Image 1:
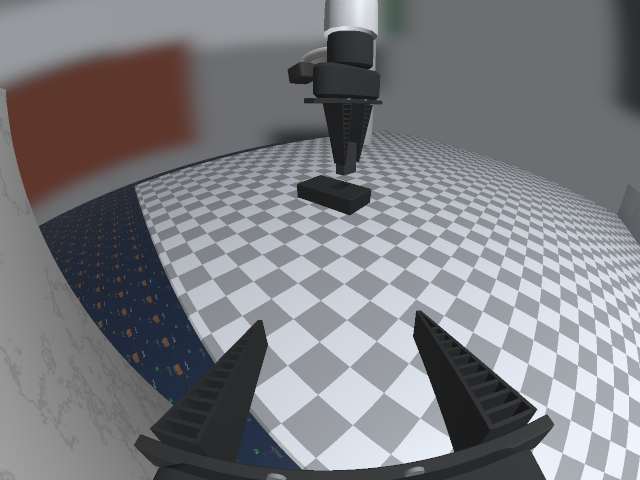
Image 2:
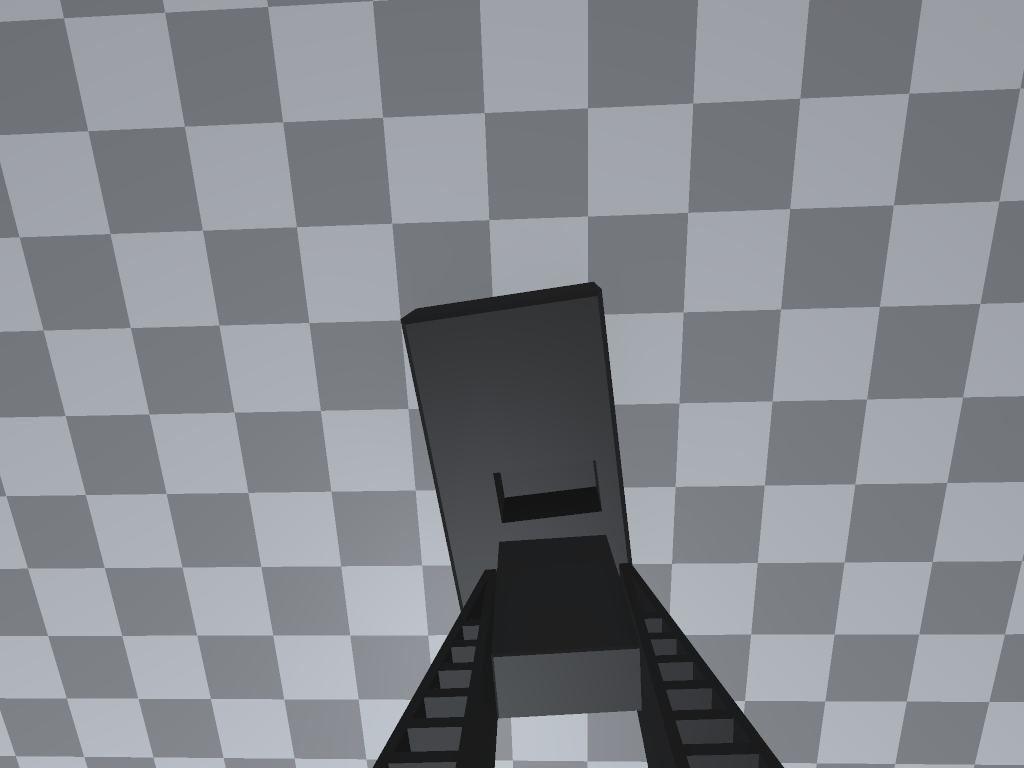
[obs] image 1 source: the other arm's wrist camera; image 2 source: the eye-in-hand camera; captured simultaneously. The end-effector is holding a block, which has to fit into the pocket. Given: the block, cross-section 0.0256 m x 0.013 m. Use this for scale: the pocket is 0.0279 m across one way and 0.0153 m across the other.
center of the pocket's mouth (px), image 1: (340, 185)
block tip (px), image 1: (346, 173)
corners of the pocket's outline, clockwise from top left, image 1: (329, 187), (341, 182), (350, 184), (338, 189)
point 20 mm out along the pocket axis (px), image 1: (340, 171)
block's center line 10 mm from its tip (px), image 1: (346, 165)
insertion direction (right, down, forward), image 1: [0.00, 0.84, 0.54]
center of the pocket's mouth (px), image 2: (547, 492)
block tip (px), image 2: (554, 562)
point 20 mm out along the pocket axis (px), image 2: (549, 530)
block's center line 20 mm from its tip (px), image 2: (559, 612)
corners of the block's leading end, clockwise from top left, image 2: (499, 540), (605, 533), (608, 582), (503, 589)
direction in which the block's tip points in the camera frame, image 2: [0.01, -0.21, 0.98]
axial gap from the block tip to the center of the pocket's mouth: 20 mm
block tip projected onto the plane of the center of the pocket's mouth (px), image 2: (551, 520)
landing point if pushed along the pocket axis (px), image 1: (345, 187)
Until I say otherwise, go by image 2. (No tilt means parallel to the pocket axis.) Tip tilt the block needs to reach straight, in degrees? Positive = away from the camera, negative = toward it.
-3°
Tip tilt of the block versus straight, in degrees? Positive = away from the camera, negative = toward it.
+3°
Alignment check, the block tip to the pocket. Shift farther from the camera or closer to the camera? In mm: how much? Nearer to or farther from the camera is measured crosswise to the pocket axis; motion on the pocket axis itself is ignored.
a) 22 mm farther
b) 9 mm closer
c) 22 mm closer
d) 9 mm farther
b
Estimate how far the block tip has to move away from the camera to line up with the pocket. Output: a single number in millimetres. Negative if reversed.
-9
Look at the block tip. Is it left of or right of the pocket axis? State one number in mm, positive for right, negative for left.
1
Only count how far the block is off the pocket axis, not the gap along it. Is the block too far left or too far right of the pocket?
right
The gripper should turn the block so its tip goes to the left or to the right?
So the tip goes to the right.
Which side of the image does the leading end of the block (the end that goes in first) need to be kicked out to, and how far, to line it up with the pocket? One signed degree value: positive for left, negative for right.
-2°
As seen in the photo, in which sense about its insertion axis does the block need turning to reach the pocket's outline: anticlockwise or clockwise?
anticlockwise
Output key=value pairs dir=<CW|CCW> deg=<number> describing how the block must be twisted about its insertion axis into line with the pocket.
dir=CCW deg=4
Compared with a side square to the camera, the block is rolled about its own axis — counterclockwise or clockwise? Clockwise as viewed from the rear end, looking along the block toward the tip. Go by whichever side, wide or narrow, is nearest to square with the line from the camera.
clockwise
